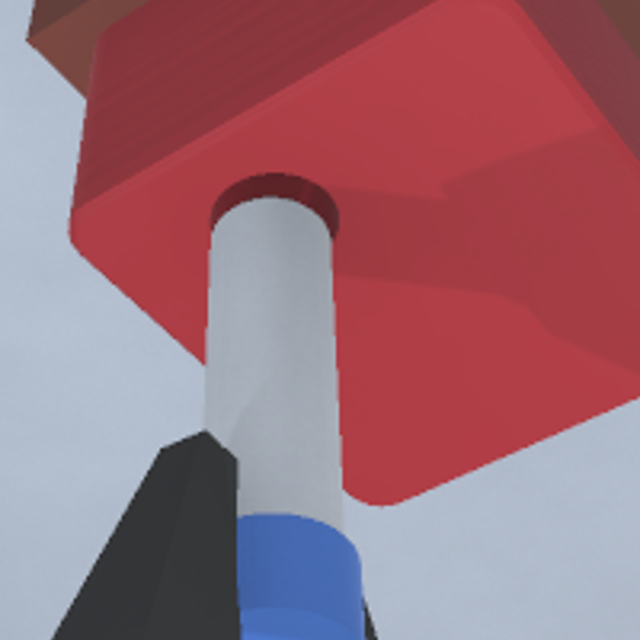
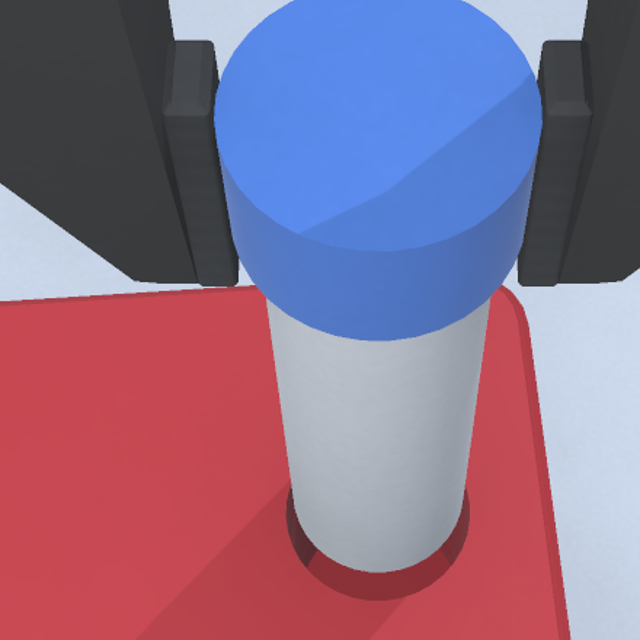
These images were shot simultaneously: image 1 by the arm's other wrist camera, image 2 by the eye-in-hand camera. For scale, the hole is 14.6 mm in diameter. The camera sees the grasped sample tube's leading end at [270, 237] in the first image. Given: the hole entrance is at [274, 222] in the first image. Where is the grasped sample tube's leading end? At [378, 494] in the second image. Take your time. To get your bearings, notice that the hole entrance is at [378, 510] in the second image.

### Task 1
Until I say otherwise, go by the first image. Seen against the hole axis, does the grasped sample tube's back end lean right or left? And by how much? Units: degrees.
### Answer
0 deg
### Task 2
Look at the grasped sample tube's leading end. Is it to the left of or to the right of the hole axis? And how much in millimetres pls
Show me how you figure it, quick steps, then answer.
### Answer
Tip at [270, 237], hole at [274, 222]
Gap along the axis ≈ 2.2 mm
Pushed straight in, it lands at [270, 224]
Its miss has a component of 4.3 px left
Scale that way ≈ 8.94 px/mm
Offset = 4.3 / 8.94 = 0.5 mm
Answer: Left, 0.5 mm
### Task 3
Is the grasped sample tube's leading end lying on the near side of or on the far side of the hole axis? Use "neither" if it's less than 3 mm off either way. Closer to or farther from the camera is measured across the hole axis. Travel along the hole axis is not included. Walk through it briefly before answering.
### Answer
The first image: tip at [270, 237], hole at [274, 222]
The second image: tip at [378, 494], hole at [378, 510]
Let g be the gap along the axis, d the offset away from the first image's camera, and s the offset to the right in the first image
s ≈ -0.5 mm
In the first image it looks 1.7 mm out along the axis: 0.68 g + 0.74 d = 1.7
In the second image it looks 0.0 mm across the axis (right is positive): -0.84 d - 0.54 s = 0.0
Solving: g = 2.2 mm, d = 0.3 mm
Answer: neither
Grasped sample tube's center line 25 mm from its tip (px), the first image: [271, 411]
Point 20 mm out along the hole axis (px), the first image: [276, 355]
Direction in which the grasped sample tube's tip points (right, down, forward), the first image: [0.00, -0.62, 0.79]
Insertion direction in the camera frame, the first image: [0.00, -0.62, 0.78]
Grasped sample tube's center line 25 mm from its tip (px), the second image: [378, 354]
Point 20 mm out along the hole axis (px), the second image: [376, 408]
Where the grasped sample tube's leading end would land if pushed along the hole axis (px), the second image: [378, 503]
